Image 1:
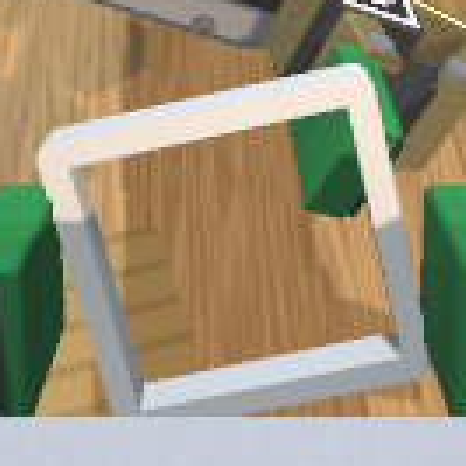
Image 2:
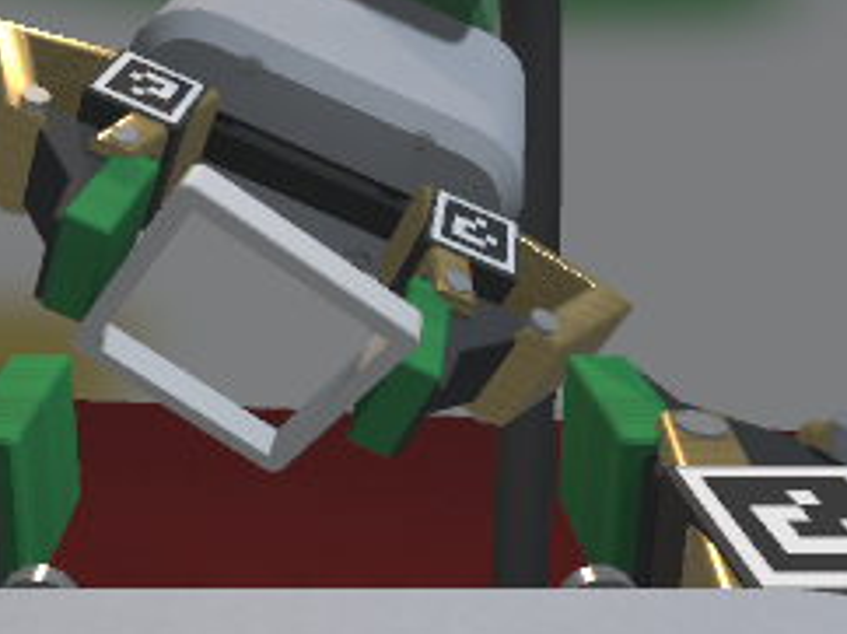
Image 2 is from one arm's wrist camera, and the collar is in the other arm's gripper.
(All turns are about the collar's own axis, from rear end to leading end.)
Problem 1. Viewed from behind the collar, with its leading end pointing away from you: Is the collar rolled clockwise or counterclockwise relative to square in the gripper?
Counterclockwise
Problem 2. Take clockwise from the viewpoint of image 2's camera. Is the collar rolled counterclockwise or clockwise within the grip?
Clockwise
